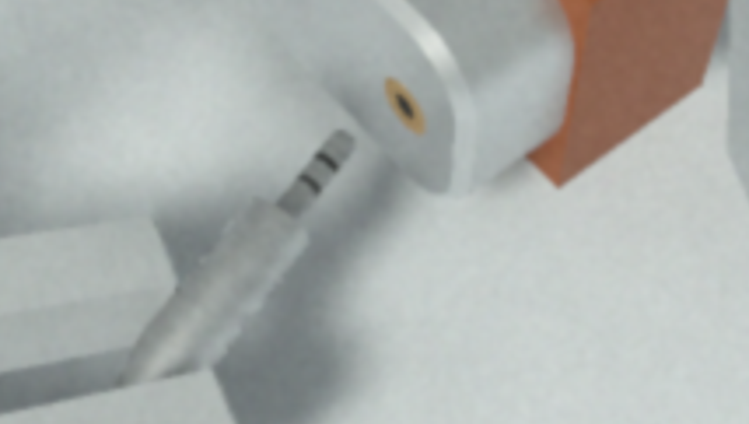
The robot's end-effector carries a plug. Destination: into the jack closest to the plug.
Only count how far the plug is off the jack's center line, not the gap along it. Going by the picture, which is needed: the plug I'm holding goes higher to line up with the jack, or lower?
lower
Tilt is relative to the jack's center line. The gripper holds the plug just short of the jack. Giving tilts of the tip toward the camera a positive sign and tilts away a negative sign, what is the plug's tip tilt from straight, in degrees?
-4°
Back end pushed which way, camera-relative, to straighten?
Away from the camera.
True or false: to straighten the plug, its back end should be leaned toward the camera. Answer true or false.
false
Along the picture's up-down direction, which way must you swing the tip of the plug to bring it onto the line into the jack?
Downward
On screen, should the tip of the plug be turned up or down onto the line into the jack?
down
